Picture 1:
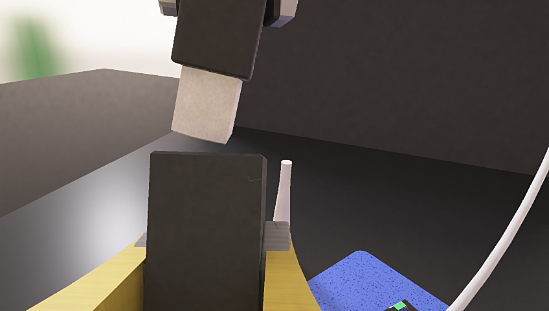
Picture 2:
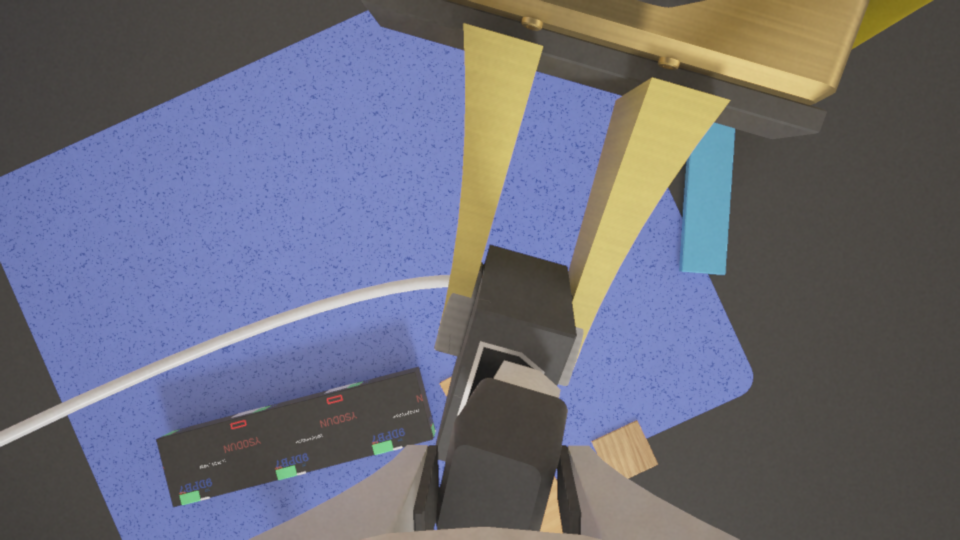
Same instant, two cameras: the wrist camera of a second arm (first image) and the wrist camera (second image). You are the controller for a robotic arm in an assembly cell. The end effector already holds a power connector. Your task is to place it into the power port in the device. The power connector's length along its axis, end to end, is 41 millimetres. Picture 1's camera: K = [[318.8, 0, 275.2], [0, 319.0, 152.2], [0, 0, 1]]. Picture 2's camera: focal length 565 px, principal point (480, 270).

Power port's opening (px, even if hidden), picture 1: (223, 154)
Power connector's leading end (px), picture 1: (203, 133)
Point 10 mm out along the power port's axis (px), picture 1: (224, 117)
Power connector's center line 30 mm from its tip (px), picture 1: (225, 17)
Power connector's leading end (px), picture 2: (524, 407)
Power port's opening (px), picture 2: (501, 388)
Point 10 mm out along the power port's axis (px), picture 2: (499, 415)
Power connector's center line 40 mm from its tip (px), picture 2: (488, 502)
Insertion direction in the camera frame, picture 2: [0.09, -0.40, 0.91]
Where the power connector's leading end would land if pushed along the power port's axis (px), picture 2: (524, 393)
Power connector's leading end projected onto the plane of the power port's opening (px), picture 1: (202, 154)
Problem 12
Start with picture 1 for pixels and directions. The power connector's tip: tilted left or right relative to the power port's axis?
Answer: Left
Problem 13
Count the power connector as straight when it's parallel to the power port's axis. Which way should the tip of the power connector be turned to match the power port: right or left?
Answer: Right
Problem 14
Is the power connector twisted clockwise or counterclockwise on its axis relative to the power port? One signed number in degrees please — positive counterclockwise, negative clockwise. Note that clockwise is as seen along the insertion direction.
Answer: +5
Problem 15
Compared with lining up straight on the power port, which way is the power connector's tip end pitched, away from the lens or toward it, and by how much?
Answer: Away from the lens, 14°
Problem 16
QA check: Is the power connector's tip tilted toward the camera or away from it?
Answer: The tip is tilted 14° away from the camera.
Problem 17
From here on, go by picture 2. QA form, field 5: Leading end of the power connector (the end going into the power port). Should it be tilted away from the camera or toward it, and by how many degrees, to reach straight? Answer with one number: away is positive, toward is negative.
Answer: -14°
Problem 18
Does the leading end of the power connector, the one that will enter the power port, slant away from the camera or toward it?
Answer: away
